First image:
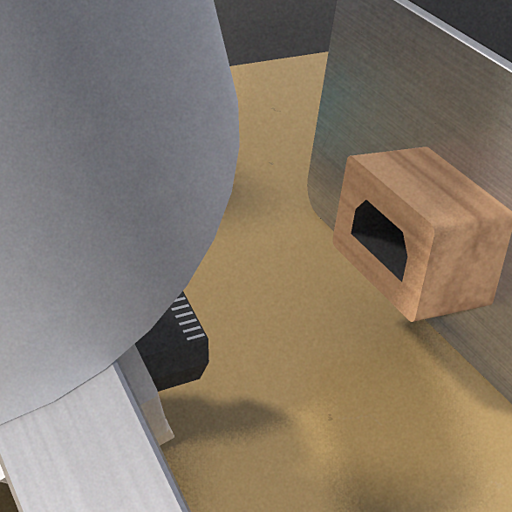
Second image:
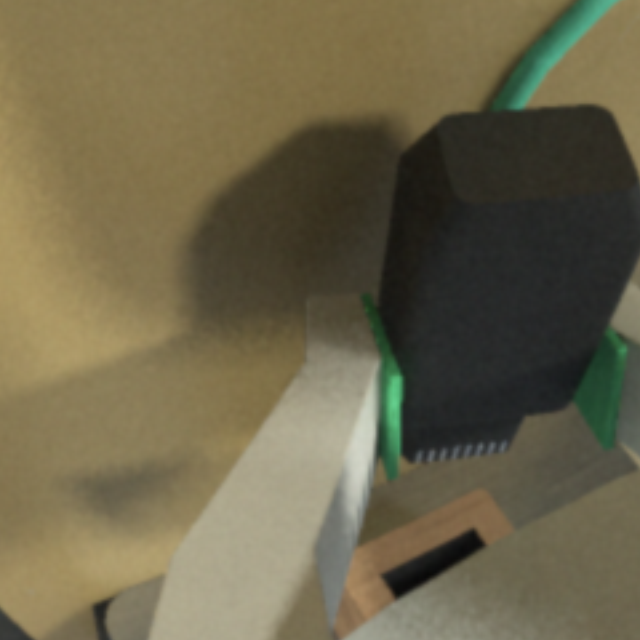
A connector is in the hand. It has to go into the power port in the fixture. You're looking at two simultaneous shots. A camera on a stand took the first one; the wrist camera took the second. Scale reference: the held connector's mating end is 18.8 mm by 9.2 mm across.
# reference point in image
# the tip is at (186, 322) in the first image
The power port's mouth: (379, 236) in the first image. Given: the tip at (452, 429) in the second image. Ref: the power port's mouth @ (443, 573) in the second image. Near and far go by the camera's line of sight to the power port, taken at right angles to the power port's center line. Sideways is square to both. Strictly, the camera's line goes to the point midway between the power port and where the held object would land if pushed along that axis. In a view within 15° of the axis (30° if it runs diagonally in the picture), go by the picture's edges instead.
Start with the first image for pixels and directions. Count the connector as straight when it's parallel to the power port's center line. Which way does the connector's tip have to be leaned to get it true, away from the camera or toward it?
Toward
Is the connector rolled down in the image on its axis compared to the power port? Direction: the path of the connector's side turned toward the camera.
yes
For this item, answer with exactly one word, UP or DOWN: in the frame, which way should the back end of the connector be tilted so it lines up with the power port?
UP
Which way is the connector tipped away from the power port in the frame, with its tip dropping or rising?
rising
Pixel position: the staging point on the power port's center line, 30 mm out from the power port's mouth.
(248, 258)
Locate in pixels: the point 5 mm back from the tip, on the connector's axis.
(161, 328)
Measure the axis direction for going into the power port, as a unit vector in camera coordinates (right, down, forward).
[0.87, -0.11, 0.49]
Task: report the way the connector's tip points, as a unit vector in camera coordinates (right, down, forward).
[0.82, -0.16, 0.56]
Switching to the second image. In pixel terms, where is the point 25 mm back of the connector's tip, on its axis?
(483, 333)
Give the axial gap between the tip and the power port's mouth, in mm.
44.7
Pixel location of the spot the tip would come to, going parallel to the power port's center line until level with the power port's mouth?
(391, 551)
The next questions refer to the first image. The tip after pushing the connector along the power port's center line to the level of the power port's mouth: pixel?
(388, 283)
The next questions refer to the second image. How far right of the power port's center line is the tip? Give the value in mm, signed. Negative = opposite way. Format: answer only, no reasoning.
-9.7
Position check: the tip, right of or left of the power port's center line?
left
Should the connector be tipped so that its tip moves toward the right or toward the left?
Its tip should move toward the left.
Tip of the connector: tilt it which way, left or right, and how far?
3° to the left
